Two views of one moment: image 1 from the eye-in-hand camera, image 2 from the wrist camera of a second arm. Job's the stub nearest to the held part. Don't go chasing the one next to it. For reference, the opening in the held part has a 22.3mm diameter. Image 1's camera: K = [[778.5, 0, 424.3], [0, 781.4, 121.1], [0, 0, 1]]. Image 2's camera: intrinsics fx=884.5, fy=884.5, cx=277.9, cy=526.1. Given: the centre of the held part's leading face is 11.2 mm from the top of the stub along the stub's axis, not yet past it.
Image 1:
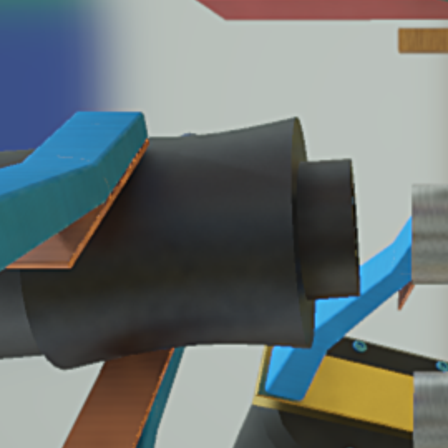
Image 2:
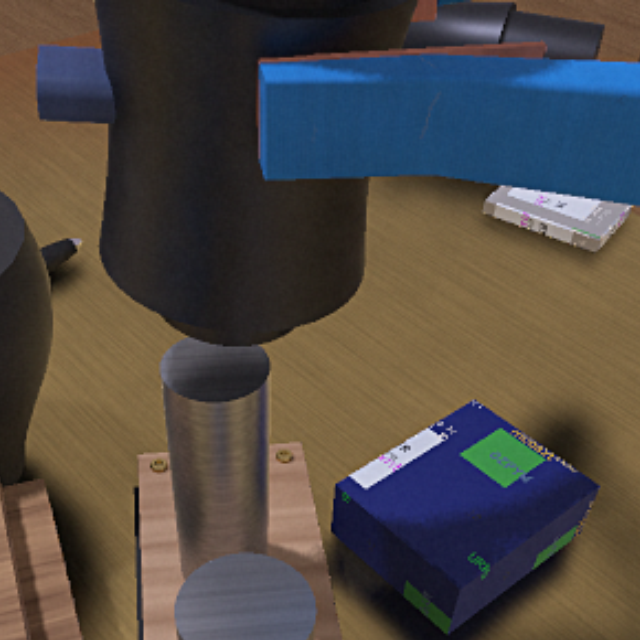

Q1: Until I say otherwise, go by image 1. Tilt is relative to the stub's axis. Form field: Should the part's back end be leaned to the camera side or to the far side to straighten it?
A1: The back end should be leaned 3.1° to the far side.
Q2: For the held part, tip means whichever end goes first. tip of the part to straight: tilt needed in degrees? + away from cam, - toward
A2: -3.1°
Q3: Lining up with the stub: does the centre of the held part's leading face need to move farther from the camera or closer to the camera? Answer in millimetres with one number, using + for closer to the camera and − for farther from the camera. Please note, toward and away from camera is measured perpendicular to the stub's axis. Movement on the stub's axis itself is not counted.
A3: -5.6
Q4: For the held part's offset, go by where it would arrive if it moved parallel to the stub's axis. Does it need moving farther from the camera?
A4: Yes.
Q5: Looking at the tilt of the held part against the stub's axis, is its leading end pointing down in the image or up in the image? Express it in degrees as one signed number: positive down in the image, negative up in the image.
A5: -4.1
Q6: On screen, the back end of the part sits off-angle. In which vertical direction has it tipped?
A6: Down
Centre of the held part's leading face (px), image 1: (356, 226)
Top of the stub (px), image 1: (412, 234)
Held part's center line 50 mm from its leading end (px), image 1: (103, 246)
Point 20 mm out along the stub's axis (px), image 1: (316, 234)
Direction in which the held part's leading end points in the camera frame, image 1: [1.00, -0.07, 0.07]
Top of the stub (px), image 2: (215, 366)
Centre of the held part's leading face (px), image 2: (229, 299)
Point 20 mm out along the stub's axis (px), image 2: (210, 273)
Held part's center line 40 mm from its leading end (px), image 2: (247, 72)
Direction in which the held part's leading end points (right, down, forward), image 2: [-0.11, 0.64, 0.76]
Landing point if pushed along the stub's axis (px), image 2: (231, 349)
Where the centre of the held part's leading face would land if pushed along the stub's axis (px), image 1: (411, 226)
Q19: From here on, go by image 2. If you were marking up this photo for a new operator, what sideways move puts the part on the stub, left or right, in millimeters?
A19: Left, 3.2 mm
